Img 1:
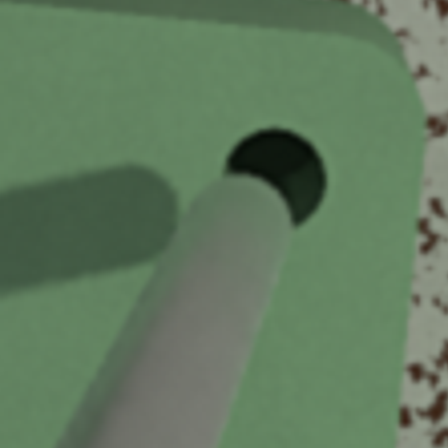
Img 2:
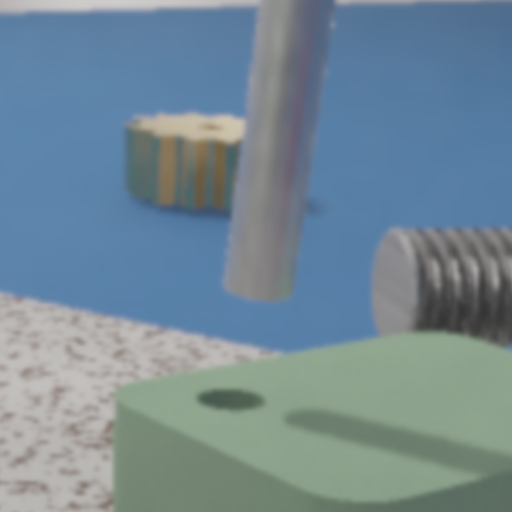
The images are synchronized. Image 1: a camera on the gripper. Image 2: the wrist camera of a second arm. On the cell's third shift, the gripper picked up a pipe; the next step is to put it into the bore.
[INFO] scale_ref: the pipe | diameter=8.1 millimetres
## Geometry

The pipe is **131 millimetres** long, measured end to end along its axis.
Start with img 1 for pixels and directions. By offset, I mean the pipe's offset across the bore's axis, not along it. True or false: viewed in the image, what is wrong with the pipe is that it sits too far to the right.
False

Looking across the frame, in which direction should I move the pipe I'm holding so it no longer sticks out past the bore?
To the right.

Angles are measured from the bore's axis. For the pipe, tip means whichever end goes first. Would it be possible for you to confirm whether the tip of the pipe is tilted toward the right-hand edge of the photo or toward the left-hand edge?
It is tilted toward the right-hand edge.

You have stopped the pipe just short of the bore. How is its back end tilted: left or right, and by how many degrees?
Left, 5.4°

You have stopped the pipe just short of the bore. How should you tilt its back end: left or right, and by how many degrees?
Right, 5.4°

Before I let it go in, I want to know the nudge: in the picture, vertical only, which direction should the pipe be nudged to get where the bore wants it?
Up

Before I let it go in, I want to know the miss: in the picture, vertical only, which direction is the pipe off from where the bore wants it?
Down

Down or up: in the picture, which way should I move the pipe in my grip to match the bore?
up
